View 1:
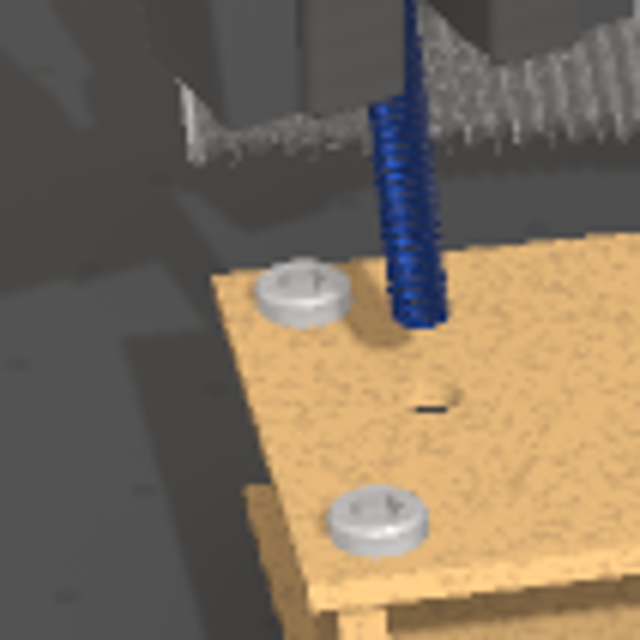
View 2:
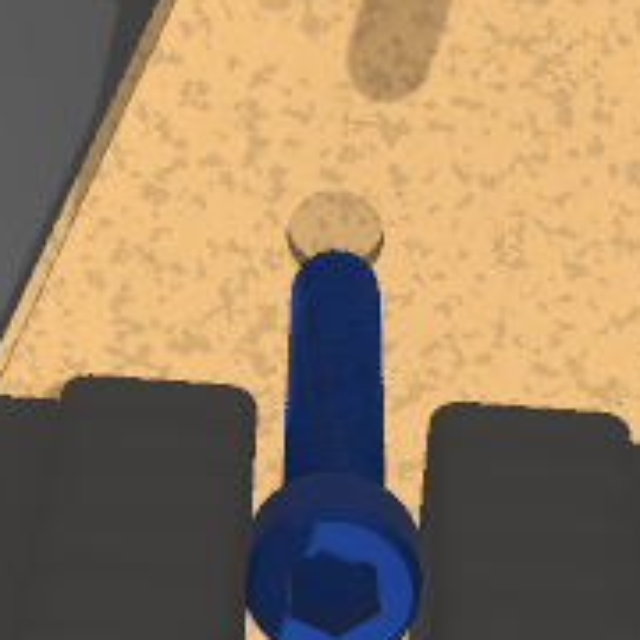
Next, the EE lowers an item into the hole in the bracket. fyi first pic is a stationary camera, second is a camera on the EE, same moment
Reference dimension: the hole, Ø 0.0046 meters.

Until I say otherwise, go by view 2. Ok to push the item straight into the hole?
Yes. It's lined up and straight, so push it straight in.
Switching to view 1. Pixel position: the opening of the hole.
(428, 397)
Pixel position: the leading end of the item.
(420, 316)
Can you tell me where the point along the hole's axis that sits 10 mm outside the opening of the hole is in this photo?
(412, 264)
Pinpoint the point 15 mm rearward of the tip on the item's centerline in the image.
(398, 110)
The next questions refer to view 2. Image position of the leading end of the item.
(335, 288)
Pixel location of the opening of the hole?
(335, 235)
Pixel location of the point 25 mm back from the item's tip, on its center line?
(333, 565)
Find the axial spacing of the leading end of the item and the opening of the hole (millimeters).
6 mm
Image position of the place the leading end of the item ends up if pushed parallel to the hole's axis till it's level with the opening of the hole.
(336, 238)
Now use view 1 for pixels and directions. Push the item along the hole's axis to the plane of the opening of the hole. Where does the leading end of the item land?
(430, 397)
